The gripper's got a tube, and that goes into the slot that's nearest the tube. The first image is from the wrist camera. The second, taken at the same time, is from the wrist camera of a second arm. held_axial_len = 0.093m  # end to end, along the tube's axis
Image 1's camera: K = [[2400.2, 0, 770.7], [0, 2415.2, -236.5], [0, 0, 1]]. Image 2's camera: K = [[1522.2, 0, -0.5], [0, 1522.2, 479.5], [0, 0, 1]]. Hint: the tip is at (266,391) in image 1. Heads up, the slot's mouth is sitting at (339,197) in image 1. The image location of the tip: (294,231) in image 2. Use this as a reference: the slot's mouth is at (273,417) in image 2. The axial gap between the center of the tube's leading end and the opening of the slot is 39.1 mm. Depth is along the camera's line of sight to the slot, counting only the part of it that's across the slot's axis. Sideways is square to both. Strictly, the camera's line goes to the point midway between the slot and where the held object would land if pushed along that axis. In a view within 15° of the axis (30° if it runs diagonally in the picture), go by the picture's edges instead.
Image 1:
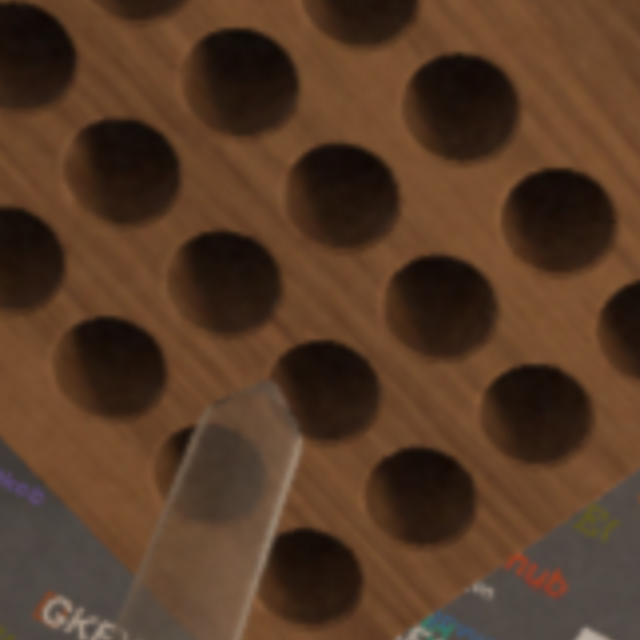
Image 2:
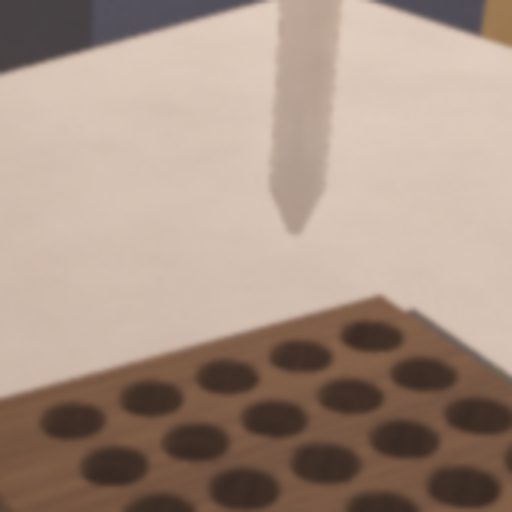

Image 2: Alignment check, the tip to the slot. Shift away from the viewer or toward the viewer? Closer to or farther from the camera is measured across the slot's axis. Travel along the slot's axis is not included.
away
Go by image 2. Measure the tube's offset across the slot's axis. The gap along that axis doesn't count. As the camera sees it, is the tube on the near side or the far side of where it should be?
the near side
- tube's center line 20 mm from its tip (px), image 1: (222,510)
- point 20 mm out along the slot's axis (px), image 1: (309,283)
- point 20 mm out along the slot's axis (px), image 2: (280,325)
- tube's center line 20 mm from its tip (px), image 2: (302,122)
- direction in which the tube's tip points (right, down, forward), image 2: [0.04, 0.82, 0.57]
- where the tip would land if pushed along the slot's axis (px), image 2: (279,420)
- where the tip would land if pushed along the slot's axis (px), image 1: (332,208)
